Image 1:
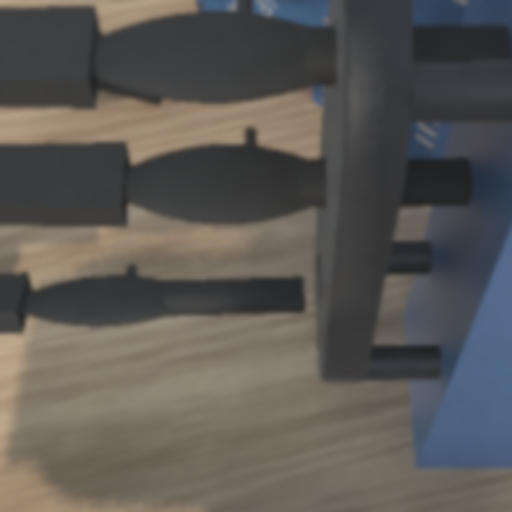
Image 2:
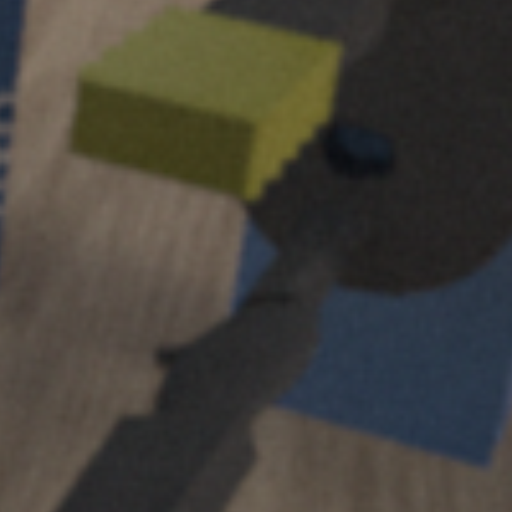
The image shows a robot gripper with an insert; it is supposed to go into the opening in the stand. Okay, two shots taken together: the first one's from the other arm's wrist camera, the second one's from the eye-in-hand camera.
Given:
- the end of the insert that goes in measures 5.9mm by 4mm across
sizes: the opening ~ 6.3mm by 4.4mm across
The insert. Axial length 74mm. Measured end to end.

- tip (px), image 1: x=304, y=294
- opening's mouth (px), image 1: x=318, y=273
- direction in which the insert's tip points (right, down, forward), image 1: [1.00, -0.03, -0.01]
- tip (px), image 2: x=335, y=224
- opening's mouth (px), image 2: x=356, y=153
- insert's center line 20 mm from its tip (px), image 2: x=270, y=319
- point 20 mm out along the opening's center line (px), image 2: x=291, y=233
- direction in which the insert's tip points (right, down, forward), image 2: [0.36, -0.37, 0.86]
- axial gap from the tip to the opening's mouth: 1.8 mm
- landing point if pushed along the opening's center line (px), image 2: x=340, y=217
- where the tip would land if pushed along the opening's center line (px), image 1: x=317, y=294

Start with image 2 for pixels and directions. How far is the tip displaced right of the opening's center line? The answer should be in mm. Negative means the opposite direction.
-1.1

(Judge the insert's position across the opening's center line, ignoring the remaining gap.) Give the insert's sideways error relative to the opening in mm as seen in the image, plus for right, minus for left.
-1.1 mm

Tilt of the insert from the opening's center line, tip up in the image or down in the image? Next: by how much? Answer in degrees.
2 degrees up

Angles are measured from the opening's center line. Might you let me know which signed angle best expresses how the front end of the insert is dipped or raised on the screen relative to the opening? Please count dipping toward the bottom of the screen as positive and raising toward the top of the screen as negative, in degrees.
-2°

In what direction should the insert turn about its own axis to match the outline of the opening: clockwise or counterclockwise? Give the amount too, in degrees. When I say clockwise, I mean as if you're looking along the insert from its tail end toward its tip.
23 degrees clockwise

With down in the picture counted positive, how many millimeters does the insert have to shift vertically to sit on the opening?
-6.1 mm

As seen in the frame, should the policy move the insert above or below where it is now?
Above

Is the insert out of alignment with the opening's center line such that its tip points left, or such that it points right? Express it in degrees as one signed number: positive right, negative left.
0

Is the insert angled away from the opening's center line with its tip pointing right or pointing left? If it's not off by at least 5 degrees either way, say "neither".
neither

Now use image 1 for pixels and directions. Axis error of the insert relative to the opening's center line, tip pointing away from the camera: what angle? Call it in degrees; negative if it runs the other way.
-1

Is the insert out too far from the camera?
Yes

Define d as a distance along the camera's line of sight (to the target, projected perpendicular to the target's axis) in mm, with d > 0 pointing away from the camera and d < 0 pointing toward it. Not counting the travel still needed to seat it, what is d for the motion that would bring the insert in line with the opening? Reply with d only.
-5.5
